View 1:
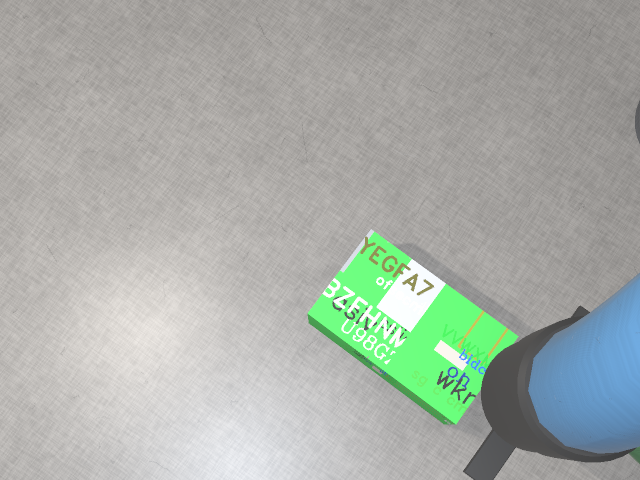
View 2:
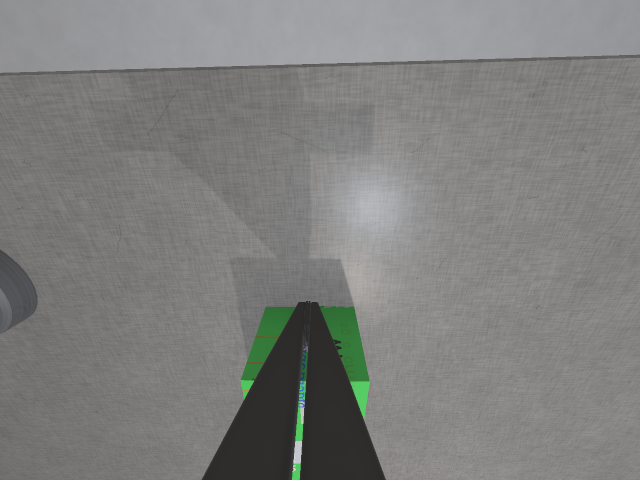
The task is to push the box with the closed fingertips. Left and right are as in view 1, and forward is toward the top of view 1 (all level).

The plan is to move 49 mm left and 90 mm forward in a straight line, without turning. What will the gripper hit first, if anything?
The box
